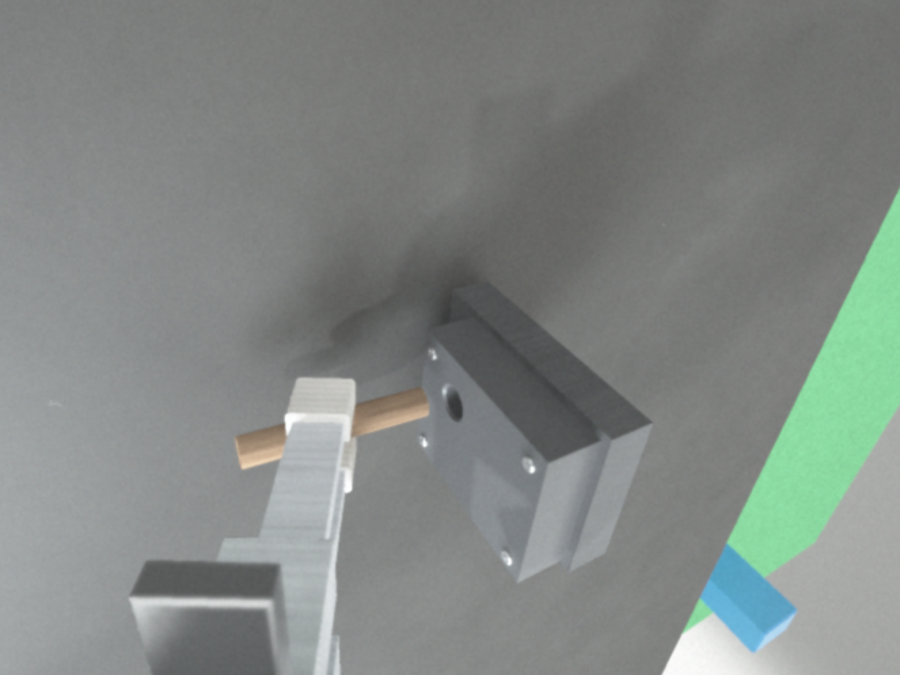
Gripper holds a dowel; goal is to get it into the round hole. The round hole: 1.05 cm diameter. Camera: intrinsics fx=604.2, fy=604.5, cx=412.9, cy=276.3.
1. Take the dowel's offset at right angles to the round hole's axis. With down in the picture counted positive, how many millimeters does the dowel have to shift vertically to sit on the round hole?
3 mm

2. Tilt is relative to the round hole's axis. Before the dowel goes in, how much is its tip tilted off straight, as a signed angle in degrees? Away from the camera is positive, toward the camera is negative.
-3.6°

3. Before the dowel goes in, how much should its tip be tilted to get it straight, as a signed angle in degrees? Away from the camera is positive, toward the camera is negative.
+3.6°

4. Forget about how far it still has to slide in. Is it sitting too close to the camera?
No

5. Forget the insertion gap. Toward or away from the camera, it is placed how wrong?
Too far away from the camera

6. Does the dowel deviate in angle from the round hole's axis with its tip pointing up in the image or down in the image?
down

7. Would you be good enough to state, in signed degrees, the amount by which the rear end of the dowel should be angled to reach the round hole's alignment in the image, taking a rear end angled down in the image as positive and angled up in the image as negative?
+2.4°
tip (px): [422, 401]
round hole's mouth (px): [452, 402]
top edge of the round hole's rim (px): [447, 386]
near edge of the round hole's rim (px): [459, 400]
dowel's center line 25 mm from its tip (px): [346, 422]
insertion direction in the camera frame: [0.88, -0.19, 0.44]
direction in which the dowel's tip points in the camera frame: [0.91, -0.17, 0.38]
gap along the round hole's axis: 8 mm
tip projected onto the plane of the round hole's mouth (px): [444, 394]
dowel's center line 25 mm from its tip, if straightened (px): [348, 425]
